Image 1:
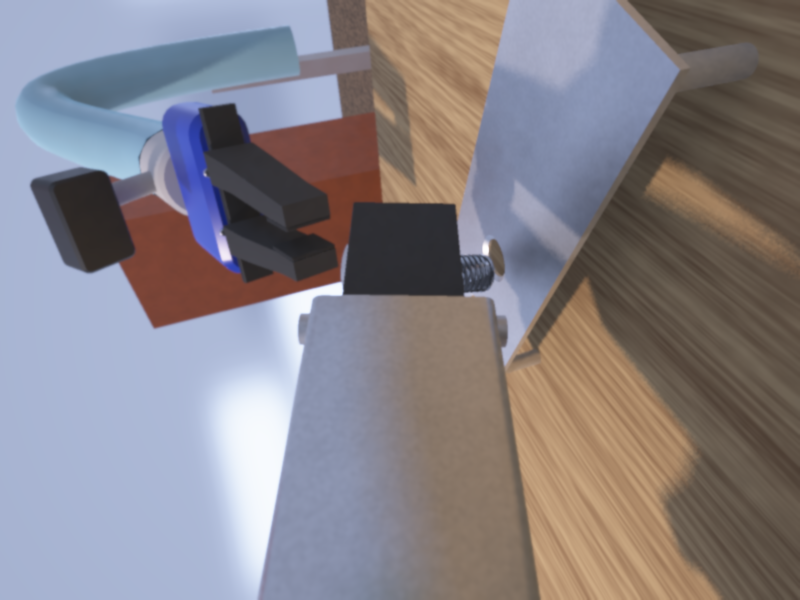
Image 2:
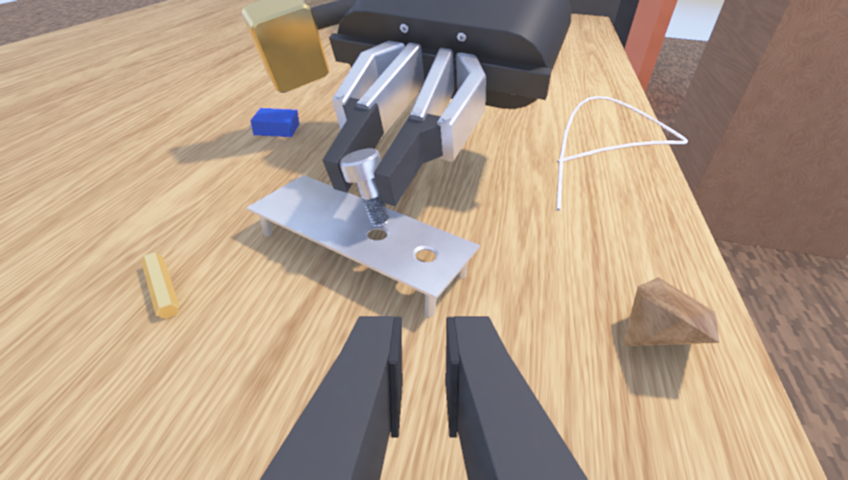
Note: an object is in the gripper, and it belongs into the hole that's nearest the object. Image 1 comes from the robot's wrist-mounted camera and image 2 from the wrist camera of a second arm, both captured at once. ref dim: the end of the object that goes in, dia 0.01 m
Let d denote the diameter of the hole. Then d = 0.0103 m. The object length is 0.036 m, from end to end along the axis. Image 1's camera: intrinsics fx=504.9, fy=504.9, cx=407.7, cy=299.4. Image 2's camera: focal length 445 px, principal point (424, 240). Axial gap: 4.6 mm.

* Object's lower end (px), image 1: (484, 273)
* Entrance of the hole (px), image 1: (493, 258)
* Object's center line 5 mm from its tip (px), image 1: (468, 273)
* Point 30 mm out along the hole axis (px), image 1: (385, 286)
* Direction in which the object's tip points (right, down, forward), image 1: [0.89, -0.06, 0.46]
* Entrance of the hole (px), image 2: (377, 233)
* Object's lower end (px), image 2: (380, 221)
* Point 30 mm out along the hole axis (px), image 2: (375, 181)
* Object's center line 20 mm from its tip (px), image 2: (368, 186)
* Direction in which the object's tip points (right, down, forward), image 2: [0.24, 0.84, 0.49]
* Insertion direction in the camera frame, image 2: [-0.04, 0.78, 0.62]
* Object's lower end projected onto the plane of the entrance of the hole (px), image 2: (380, 229)
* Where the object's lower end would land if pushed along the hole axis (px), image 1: (500, 268)
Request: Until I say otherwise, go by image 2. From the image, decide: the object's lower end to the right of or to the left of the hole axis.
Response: Right
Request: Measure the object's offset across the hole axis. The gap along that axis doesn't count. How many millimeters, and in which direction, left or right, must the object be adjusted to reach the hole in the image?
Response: 1.8 mm, left
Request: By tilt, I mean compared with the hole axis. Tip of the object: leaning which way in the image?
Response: Right
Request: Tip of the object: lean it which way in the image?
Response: Left
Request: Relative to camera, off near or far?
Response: Far
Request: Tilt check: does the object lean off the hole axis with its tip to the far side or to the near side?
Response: Near side
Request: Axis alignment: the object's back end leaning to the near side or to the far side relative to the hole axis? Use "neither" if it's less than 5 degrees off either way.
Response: Far side
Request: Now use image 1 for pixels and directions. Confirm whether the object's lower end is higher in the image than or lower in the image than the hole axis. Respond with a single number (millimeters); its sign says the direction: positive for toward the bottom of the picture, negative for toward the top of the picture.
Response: 3.0
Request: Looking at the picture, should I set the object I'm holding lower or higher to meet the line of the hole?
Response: higher
